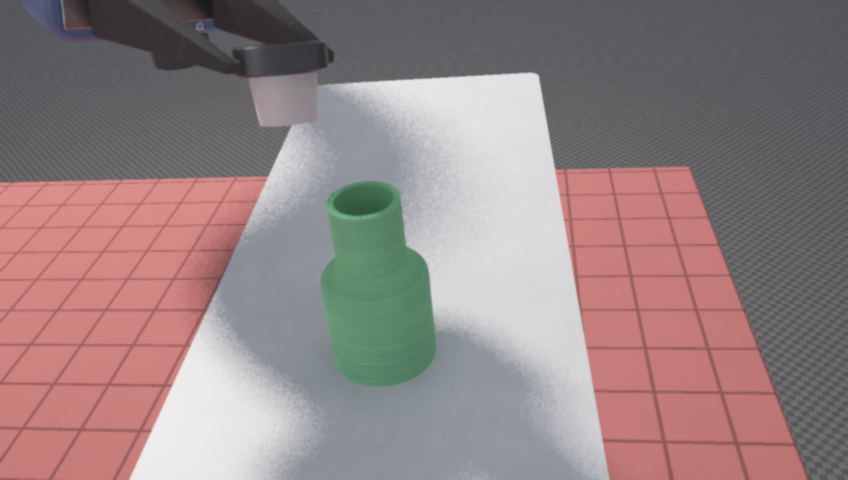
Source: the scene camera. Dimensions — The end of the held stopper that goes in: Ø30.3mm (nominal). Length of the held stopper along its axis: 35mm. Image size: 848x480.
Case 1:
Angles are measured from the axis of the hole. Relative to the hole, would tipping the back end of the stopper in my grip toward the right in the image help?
No
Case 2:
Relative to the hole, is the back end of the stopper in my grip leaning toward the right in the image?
Yes
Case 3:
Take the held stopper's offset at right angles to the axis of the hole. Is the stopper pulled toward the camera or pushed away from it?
pulled
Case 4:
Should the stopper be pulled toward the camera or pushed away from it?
pushed
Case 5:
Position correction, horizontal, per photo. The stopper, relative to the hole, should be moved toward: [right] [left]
Right
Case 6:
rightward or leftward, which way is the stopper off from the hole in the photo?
leftward
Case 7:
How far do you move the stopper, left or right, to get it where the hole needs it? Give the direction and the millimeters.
29.0 mm right
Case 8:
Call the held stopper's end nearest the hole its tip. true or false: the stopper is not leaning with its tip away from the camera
true
